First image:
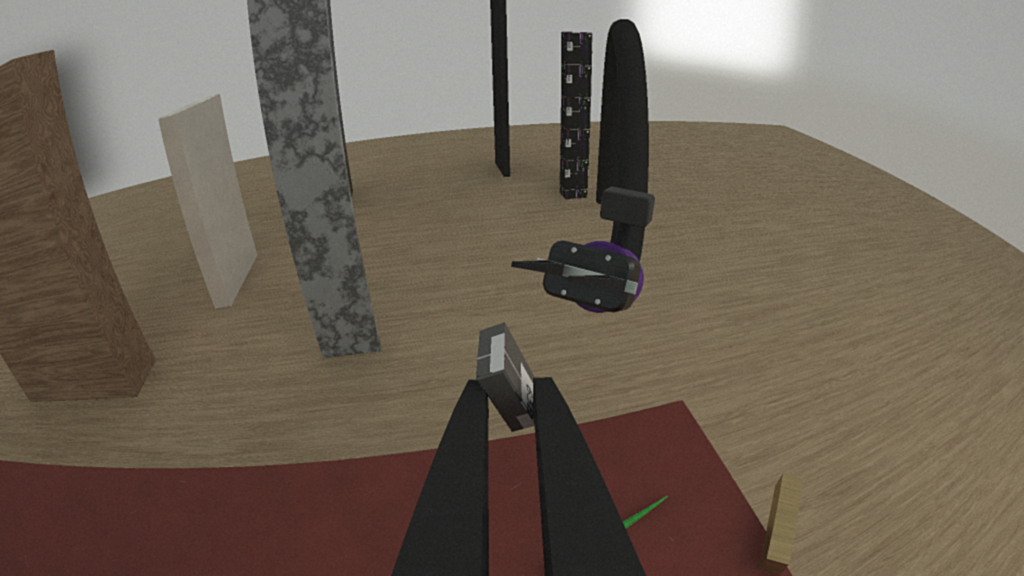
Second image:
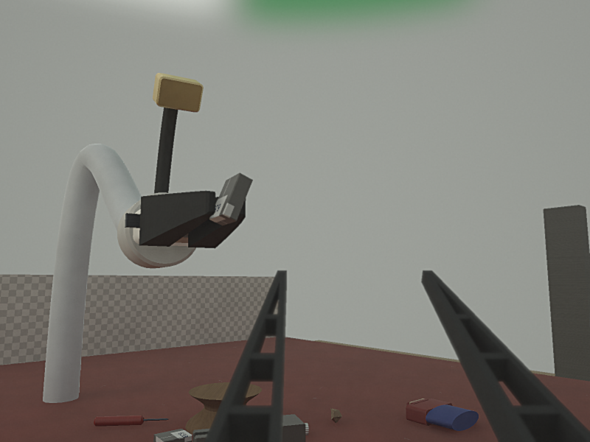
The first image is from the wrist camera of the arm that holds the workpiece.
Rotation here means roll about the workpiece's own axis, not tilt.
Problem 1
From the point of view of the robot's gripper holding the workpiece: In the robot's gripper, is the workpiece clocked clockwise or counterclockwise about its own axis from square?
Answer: counterclockwise
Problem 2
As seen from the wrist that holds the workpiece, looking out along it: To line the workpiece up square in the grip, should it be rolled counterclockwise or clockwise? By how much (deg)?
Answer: clockwise, 21.9 degrees
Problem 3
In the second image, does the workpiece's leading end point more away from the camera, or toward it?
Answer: toward
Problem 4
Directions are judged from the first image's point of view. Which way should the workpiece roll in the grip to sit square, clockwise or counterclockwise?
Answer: clockwise
